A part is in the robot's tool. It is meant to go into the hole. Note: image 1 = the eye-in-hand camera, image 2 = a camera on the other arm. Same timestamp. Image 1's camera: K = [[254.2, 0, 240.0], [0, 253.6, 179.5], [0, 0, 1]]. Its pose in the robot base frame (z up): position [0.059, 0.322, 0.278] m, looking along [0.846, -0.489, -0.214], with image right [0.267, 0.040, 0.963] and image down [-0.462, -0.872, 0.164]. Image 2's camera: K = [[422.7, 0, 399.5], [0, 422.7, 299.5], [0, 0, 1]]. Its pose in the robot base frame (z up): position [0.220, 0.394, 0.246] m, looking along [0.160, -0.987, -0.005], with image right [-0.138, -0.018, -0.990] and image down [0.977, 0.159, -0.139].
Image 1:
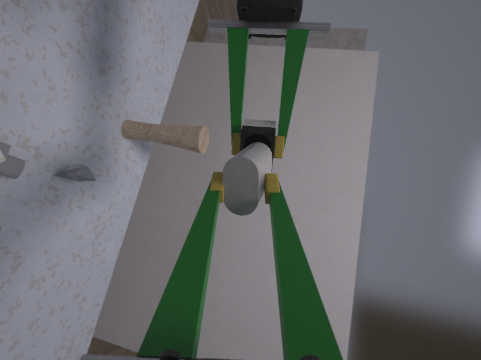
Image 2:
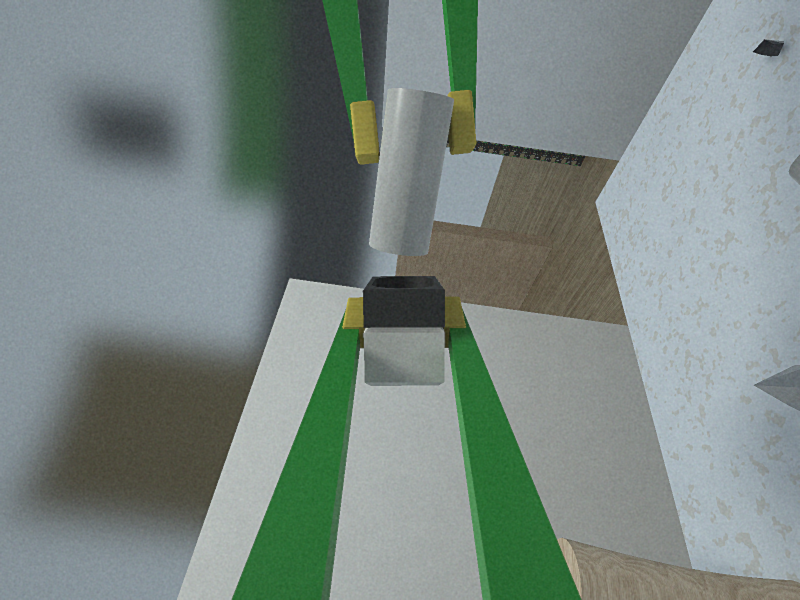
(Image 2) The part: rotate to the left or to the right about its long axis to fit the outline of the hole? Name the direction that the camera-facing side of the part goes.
left
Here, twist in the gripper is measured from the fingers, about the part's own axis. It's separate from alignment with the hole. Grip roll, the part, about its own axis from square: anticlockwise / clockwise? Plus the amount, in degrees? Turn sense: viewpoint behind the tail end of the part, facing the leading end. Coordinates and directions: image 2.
anticlockwise, 1°
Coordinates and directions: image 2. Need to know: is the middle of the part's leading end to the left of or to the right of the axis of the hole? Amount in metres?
left, 0.002 m
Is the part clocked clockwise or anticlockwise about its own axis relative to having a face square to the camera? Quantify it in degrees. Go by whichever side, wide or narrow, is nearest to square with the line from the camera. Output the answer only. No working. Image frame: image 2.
anticlockwise, 4°
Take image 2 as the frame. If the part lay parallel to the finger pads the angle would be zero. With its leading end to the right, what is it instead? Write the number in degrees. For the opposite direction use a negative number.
-14
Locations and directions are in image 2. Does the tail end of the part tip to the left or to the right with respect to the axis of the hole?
right
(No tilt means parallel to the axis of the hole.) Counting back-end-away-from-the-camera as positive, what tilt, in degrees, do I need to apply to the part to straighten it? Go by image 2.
11 degrees
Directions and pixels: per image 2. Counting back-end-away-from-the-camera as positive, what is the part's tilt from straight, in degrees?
-11 degrees
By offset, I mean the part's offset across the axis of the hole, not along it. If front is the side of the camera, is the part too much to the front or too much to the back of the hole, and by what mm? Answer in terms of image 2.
Too much to the back, 1 mm.
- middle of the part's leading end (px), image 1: (257, 166)
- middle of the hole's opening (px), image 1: (256, 156)
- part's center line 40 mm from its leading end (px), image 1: (243, 182)
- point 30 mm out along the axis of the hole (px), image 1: (253, 174)
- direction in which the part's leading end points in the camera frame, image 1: [0.27, -0.30, 0.92]
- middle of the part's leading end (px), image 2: (398, 243)
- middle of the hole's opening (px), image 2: (403, 281)
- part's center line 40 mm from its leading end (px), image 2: (415, 123)
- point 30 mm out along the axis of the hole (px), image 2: (403, 196)
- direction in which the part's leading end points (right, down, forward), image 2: [-0.14, 0.93, 0.33]
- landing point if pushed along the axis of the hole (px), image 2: (398, 281)
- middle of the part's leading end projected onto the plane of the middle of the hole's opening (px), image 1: (258, 158)
